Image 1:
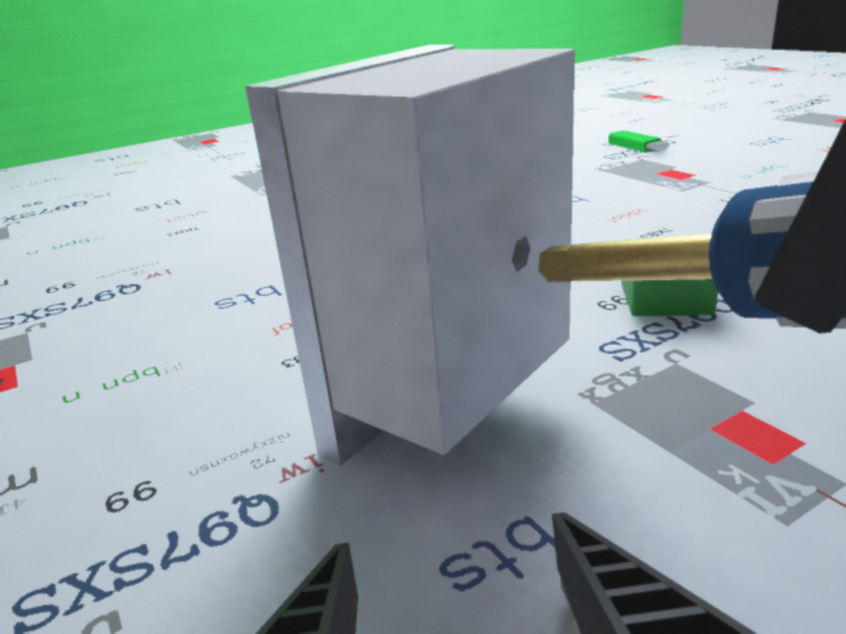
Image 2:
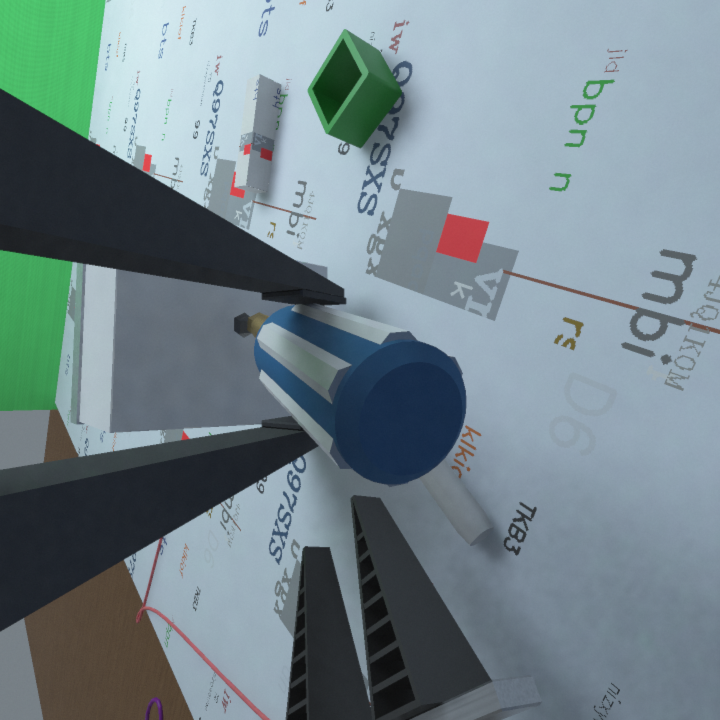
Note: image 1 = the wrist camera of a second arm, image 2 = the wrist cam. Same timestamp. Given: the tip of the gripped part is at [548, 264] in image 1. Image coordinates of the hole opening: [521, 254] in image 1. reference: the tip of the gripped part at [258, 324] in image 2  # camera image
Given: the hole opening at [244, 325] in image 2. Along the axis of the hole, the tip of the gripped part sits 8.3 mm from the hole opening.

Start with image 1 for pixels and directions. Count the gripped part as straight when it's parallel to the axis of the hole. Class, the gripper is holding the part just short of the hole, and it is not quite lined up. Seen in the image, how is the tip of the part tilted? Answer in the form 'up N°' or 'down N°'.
down 10.2°
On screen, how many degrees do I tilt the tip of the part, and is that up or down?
10.2°, up
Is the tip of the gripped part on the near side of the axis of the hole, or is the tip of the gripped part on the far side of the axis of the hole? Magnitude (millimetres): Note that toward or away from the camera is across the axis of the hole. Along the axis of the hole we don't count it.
far side, 0.6 mm
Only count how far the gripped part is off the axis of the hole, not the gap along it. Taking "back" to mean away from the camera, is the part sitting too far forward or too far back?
too far back
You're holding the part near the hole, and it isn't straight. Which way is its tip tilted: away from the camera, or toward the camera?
away
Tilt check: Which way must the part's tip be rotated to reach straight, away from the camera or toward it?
The tip must be rotated 18.6° toward the camera.
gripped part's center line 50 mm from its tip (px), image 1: [725, 255]
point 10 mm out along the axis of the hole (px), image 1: [554, 260]
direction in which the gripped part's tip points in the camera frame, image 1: [-0.59, -0.04, 0.81]
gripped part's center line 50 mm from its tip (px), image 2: [293, 346]
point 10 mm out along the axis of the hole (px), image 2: [256, 323]
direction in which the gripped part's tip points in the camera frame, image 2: [-0.40, -0.20, 0.90]
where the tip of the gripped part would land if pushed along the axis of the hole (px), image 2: [247, 325]
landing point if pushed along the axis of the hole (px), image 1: [521, 258]
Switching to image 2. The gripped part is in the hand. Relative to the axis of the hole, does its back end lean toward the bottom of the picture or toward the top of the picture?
down
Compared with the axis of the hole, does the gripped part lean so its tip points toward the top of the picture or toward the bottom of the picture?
up
